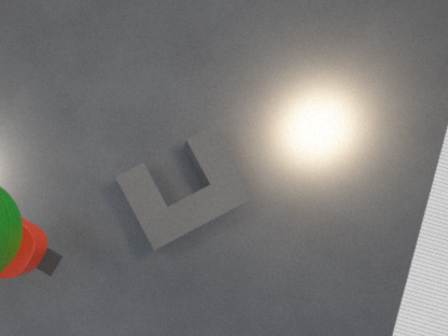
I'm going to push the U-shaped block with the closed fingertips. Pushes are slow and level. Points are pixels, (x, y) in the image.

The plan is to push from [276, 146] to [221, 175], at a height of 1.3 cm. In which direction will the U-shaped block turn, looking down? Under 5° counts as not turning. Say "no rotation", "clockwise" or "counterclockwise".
no rotation

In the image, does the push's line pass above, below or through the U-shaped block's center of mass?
Through it

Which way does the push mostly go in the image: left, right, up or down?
left
